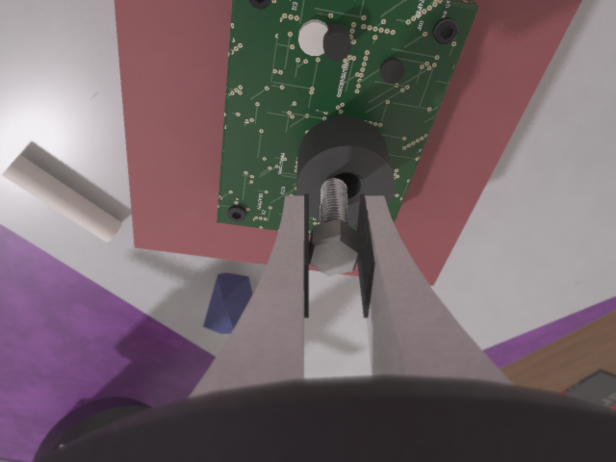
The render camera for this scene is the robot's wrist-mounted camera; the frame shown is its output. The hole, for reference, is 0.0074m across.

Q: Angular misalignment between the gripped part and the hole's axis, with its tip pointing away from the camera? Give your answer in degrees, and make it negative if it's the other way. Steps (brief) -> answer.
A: If it were straight, the gripped part would be seen about 36° from end-on
It's seen about 34° from end-on
Its tail end leans 36 - 34 = 2° towards the camera, so its tip points away from the camera
Final answer: +2

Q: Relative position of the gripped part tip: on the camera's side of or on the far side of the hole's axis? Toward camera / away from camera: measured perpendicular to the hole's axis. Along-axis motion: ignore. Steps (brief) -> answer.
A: Tip at [333, 188], hole at [345, 188]
Gap along the axis ≈ 1.2 mm
Pushed straight in, it lands at [333, 185]
Its miss has a component of 4.5 px towards the camera
Scale that way ≈ 3.56 px/mm
Offset = 4.5 / 3.56 = 1.3 mm
Final answer: Camera's side
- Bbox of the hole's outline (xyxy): [329, 175, 361, 201]
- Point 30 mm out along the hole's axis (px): [355, 285]
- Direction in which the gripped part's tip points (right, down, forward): [0.04, -0.63, 0.77]
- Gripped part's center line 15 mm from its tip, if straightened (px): [337, 231]
